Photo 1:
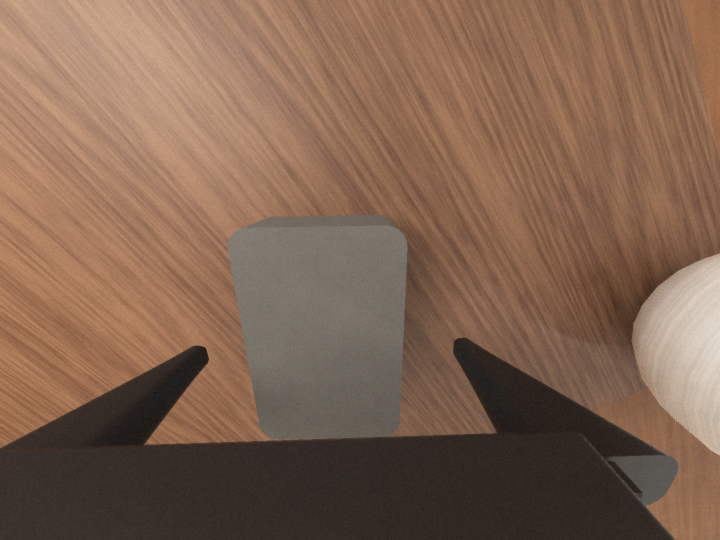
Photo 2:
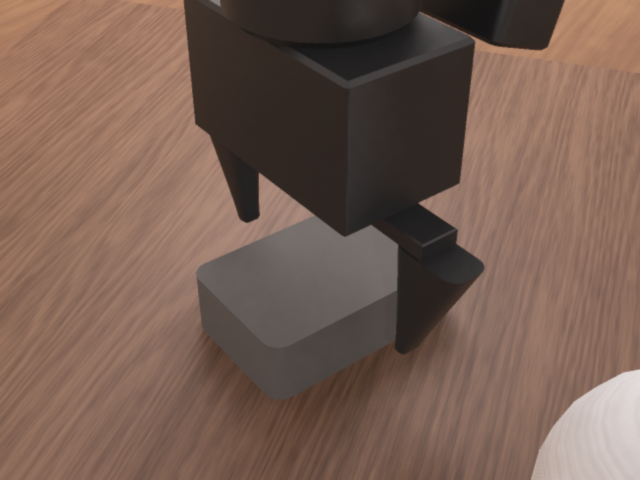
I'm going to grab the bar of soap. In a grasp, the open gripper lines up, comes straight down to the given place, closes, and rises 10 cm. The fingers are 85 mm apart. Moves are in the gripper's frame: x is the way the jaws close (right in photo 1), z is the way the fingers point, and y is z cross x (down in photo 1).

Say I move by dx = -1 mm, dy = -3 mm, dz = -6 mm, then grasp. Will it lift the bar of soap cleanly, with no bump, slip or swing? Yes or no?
No

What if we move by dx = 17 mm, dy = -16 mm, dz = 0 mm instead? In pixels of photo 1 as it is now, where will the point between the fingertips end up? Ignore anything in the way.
(381, 306)

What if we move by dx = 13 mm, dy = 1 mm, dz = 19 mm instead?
(367, 324)

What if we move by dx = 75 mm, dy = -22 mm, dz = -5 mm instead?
(570, 290)

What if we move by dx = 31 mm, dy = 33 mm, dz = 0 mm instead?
(416, 419)

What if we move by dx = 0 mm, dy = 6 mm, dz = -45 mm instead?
(312, 516)
